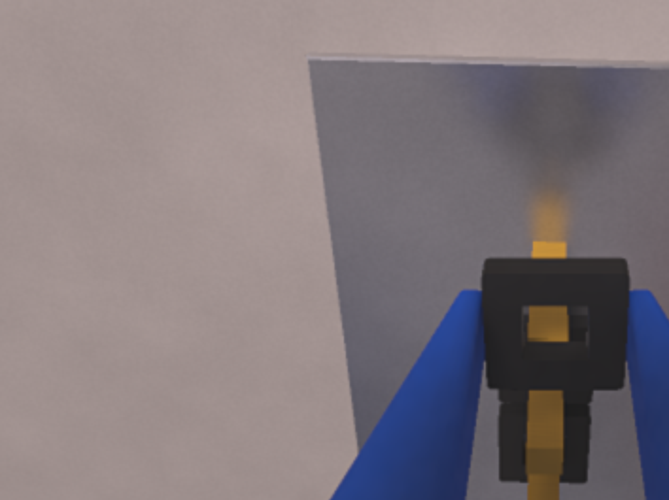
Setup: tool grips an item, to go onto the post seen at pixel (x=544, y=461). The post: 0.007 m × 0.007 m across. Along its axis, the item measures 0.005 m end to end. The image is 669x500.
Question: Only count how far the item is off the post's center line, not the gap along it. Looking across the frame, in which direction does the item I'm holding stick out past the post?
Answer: To the right.
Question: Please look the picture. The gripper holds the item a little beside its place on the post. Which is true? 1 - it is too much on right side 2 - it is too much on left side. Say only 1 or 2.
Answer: 1
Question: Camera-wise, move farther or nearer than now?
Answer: Farther
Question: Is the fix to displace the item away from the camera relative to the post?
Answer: Yes
